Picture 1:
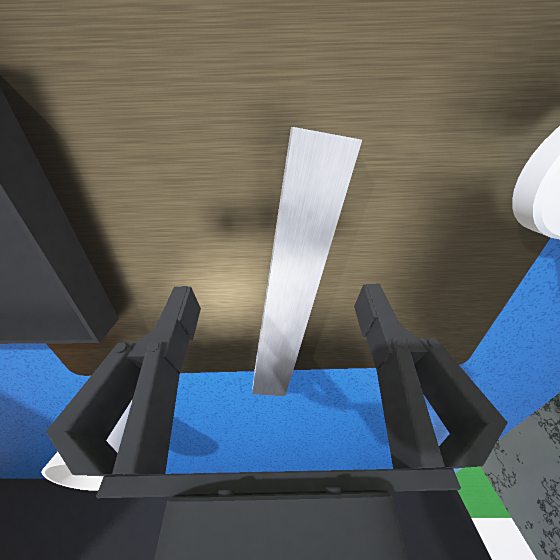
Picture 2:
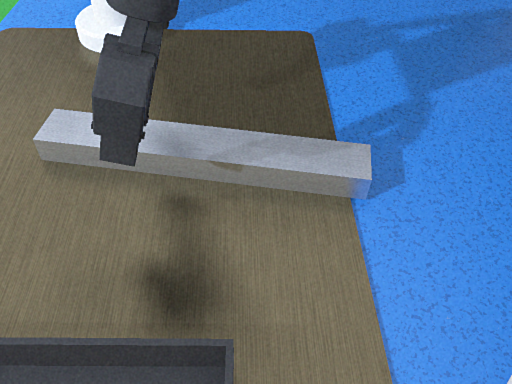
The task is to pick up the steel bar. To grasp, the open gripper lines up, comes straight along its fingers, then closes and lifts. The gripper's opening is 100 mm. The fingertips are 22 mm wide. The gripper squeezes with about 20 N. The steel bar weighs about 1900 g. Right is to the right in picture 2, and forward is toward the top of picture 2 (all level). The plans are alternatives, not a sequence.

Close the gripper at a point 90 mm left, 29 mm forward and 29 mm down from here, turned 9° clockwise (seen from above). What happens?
The fingers miss it, and close on air.

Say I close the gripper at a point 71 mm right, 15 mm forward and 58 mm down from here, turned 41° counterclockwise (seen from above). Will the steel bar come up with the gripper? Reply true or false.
false

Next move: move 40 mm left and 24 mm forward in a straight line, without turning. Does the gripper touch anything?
No.

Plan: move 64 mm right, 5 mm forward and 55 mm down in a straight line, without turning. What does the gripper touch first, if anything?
Nothing
